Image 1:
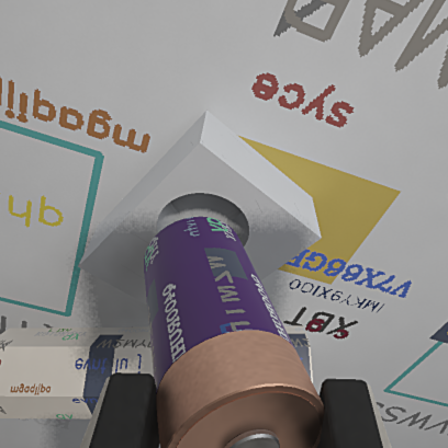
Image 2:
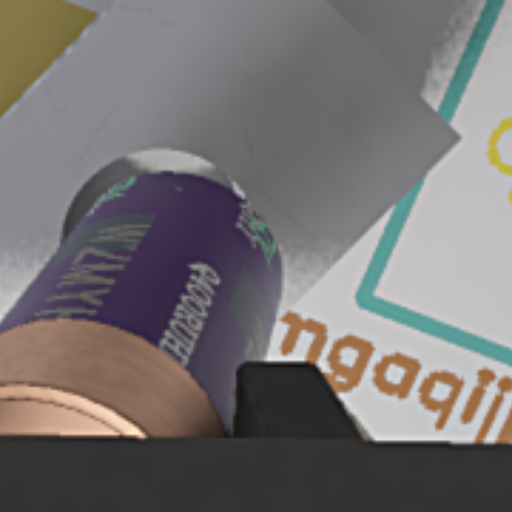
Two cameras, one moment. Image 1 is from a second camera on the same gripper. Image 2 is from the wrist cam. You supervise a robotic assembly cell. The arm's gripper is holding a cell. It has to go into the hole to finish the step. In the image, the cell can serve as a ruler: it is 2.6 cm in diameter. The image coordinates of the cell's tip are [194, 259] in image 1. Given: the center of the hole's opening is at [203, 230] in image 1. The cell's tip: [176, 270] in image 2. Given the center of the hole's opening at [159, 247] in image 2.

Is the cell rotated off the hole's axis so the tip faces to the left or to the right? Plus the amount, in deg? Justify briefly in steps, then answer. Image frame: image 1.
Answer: Tip at [194, 259]
30 mm back along its center line: [219, 346]
If it were straight, that would be at [177, 367]
The difference has a component of 38.5 px to the right
At about 5.06 px/mm, that's 38.5 / 5.06 = 7.6 mm
Its tail end leans asin(7.6 / 30) = 15° that way, so its tip points to the left
Final answer: 15 degrees left

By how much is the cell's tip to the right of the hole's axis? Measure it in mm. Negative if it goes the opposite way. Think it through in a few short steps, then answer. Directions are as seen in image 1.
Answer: Tip at [194, 259], hole at [203, 230]
Gap along the axis ≈ 11.5 mm
Pushed straight in, it lands at [198, 230]
Its miss has a component of 4.5 px to the left
Scale that way ≈ 3.5 px/mm
Offset = 4.5 / 3.5 = 1.3 mm
Final answer: -1.3

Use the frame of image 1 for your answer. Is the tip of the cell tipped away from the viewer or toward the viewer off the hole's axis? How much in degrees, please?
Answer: 12 degrees away
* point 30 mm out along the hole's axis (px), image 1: [190, 318]
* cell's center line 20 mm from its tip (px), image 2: [137, 349]
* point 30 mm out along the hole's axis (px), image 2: [180, 320]
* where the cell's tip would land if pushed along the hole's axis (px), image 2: [169, 247]

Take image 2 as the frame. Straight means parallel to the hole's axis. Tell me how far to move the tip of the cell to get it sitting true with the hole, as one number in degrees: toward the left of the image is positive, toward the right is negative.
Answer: 19°

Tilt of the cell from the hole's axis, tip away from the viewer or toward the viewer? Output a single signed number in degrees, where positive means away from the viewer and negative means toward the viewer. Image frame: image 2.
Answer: -4

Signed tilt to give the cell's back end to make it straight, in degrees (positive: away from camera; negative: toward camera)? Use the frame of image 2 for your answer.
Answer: -4°

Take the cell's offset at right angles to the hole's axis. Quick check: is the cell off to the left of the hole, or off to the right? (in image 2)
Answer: It's off to the right.
